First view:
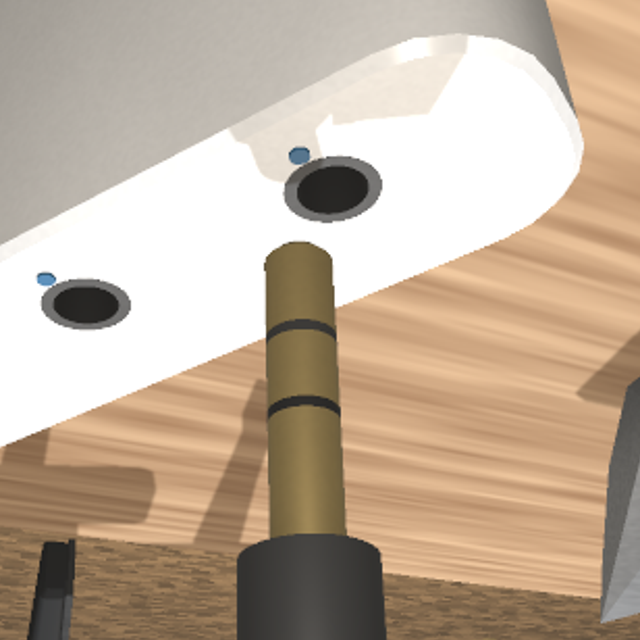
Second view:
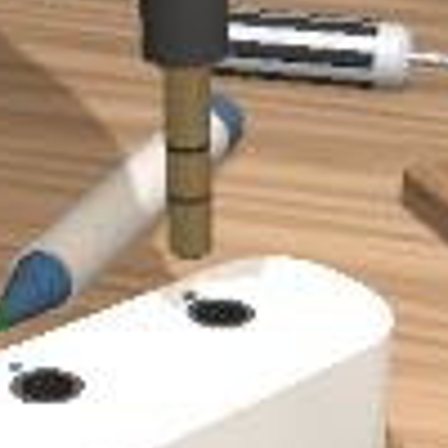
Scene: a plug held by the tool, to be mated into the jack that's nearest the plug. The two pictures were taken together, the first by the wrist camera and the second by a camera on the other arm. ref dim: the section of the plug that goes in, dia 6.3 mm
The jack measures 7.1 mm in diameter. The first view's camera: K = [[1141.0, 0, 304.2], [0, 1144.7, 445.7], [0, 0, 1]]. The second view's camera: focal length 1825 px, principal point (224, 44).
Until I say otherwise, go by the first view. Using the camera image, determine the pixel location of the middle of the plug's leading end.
(298, 255)

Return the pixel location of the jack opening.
(332, 190)

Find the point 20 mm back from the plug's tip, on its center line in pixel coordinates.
(305, 449)

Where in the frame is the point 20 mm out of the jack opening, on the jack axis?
(355, 364)

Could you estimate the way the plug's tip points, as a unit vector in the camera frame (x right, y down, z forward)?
[-0.03, -0.90, 0.44]

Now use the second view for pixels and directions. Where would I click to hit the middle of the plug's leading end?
(190, 253)

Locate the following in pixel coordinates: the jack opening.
(220, 313)

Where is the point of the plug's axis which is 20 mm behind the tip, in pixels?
(187, 121)

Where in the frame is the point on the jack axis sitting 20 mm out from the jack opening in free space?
(225, 182)

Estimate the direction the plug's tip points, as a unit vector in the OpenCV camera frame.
[0.02, 0.93, 0.36]

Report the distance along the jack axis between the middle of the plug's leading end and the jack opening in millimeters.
8.8 mm

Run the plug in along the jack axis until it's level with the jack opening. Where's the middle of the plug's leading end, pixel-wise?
(189, 309)

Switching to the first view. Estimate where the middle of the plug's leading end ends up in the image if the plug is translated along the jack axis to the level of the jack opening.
(290, 181)

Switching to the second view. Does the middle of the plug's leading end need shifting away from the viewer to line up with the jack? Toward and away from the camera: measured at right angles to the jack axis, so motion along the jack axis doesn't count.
no

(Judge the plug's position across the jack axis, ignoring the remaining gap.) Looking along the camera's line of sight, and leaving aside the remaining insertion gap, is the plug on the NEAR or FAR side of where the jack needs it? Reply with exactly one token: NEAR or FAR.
FAR

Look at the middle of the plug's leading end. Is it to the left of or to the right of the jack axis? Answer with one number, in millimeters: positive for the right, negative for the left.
-4.5

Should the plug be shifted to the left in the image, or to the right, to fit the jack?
It should be shifted to the right.

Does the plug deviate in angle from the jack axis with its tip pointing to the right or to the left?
right

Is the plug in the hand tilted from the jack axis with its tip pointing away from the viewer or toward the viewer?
away

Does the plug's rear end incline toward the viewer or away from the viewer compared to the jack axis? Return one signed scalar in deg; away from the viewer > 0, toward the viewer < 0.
-2

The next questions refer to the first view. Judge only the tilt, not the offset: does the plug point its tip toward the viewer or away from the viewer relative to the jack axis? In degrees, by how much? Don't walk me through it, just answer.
1° toward

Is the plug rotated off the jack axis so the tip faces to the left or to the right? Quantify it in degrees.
3° right
